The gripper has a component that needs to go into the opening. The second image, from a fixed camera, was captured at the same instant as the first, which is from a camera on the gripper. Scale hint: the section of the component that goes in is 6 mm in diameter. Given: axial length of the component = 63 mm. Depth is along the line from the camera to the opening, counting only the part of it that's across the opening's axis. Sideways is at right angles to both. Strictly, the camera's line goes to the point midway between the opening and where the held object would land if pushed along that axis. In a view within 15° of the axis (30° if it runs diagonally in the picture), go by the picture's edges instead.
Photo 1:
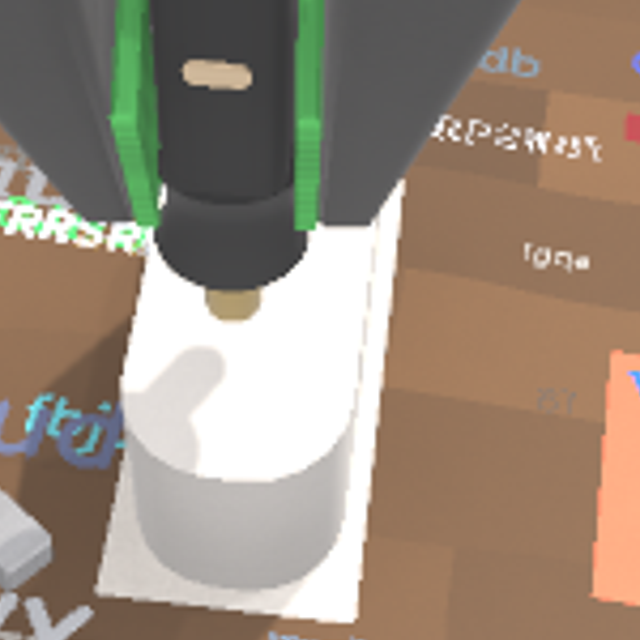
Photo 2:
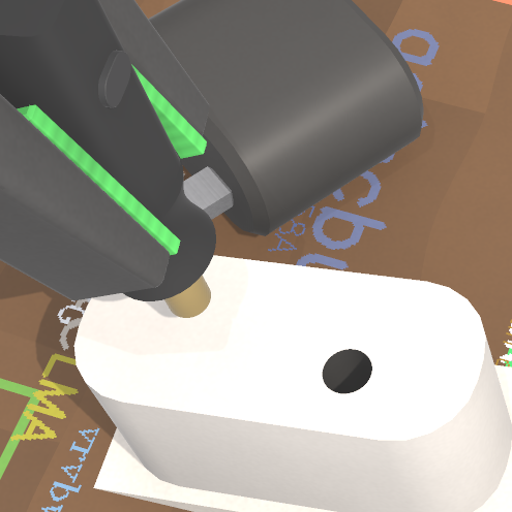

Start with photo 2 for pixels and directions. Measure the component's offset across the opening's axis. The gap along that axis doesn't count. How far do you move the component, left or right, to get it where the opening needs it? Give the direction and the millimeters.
14.6 mm right
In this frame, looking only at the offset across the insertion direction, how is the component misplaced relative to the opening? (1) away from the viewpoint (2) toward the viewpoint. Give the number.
1
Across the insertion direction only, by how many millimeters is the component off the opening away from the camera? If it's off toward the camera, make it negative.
+17.9 mm
